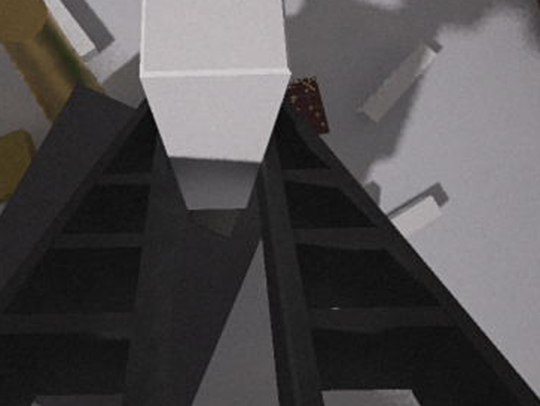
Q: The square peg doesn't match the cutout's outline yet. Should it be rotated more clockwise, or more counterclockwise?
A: It should be rotated more clockwise.
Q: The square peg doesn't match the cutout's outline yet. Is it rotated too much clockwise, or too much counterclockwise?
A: It's rotated too much counterclockwise.
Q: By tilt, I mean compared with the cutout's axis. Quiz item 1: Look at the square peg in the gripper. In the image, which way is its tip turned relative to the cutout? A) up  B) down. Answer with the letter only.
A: B
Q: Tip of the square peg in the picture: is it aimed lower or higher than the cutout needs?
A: lower
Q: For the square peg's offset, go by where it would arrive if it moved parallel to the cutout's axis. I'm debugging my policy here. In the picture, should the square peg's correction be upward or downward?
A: Downward
